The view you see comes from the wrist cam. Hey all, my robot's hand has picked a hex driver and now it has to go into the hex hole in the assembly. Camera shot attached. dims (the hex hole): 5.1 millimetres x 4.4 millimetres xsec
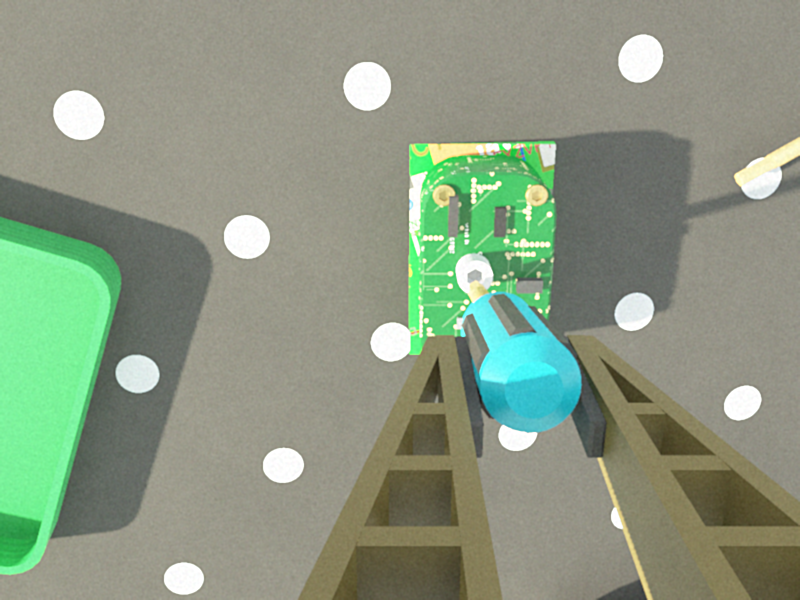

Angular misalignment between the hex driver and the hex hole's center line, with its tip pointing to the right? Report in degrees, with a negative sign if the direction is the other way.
-3

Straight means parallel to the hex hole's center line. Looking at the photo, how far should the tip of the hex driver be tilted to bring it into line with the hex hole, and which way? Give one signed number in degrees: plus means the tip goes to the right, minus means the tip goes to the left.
3°

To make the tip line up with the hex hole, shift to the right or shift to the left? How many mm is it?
1 mm right

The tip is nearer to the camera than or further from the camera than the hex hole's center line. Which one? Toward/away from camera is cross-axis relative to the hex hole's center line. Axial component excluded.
further

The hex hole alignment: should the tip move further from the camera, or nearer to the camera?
nearer

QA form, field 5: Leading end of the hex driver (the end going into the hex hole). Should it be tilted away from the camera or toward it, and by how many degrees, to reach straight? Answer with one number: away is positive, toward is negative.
-12°

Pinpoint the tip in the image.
[475, 288]

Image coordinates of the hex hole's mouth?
[475, 277]

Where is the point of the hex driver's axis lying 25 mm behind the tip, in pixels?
[485, 305]

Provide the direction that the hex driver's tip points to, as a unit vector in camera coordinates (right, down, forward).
[0.01, -0.16, 0.99]

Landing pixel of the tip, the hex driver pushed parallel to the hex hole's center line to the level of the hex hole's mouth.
[474, 285]

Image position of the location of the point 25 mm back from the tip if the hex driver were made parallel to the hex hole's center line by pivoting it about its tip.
[485, 329]

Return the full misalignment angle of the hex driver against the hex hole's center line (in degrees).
12
